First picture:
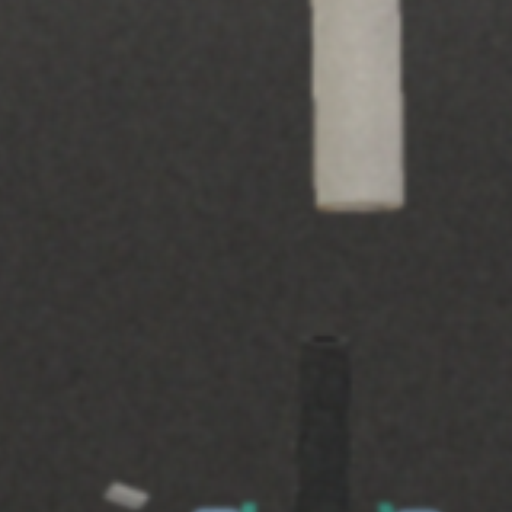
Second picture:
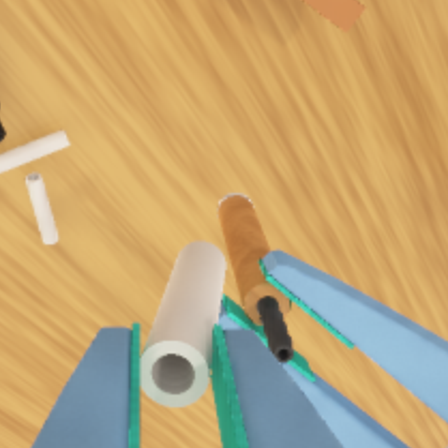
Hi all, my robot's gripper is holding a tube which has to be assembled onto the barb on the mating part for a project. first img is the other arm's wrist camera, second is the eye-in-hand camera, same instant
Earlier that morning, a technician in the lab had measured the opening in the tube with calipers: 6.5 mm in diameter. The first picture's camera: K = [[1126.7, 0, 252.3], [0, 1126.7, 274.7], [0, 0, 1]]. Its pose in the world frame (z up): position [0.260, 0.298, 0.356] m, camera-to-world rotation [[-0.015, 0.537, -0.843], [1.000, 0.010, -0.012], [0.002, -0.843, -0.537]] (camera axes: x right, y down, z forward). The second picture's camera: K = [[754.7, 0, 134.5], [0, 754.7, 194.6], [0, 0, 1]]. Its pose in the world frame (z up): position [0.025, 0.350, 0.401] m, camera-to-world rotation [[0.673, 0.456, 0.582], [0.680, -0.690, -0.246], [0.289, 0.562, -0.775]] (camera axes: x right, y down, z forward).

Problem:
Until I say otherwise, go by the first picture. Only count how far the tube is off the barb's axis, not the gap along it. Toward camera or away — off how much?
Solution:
35.0 mm away from the camera.
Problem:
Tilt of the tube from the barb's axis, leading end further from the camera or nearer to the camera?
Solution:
nearer
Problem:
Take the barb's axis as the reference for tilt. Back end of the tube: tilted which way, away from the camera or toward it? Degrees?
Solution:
Away from the camera, 11°
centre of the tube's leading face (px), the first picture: [359, 207]
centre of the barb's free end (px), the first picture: [325, 339]
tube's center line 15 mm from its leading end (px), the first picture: [357, 88]
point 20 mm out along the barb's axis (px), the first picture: [328, 128]
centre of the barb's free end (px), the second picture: [283, 354]
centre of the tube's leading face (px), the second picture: [201, 264]
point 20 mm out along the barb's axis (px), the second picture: [300, 403]
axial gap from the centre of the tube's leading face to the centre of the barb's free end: 9.5 mm
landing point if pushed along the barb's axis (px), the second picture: [197, 247]
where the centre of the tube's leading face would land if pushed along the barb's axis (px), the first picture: [357, 283]
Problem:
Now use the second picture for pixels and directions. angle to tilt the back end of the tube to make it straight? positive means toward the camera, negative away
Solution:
-9°
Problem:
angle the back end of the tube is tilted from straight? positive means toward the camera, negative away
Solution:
+9°
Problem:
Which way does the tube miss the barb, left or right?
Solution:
left
